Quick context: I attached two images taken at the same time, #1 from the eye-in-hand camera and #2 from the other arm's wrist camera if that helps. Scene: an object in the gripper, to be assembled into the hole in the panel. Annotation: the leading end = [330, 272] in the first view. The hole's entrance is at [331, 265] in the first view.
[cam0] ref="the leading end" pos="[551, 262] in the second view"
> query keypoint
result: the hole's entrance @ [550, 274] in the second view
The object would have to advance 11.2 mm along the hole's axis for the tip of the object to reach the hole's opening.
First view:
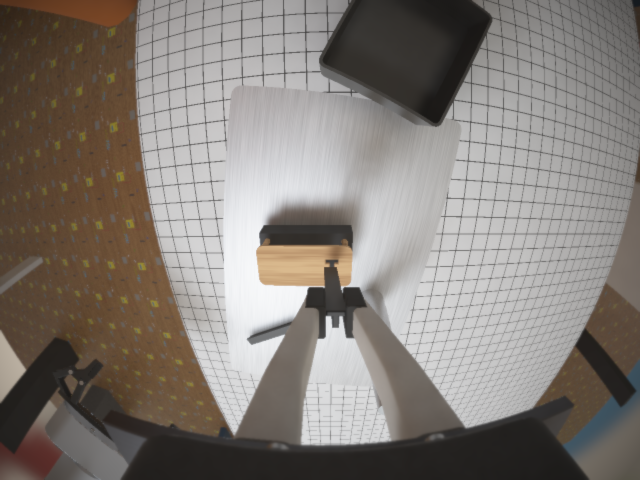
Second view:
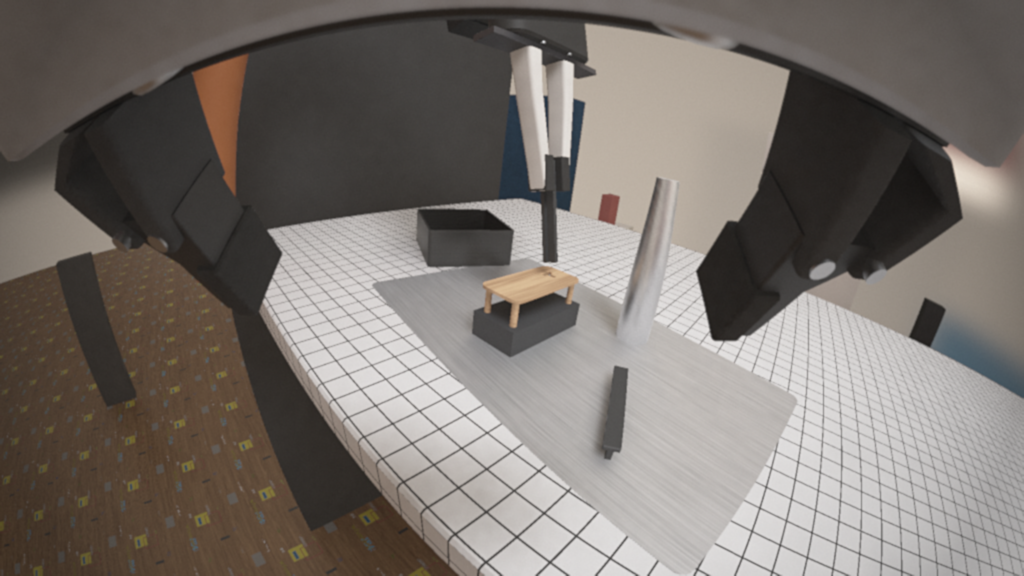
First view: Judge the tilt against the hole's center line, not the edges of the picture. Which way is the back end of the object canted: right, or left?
It's canted right.
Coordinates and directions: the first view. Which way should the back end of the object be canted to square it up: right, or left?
It should be canted left.
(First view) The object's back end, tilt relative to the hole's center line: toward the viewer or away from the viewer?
Toward
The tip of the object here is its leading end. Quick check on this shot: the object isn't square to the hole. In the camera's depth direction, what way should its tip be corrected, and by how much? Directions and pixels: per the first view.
Toward the camera, 13°
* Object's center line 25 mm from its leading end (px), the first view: [331, 283]
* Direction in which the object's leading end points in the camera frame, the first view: [0.00, -0.18, 0.98]
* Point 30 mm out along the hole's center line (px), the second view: [555, 239]
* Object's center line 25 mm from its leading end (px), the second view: [550, 231]
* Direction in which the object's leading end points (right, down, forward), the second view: [0.04, 0.97, 0.22]
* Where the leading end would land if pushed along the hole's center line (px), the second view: [549, 275]
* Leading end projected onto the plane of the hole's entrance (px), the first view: [330, 266]
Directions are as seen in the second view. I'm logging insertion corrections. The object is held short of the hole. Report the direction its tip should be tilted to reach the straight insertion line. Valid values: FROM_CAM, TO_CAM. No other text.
FROM_CAM
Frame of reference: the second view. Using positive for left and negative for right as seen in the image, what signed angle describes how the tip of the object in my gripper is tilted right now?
-10°
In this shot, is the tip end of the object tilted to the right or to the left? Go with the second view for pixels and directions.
It's tilted to the right.
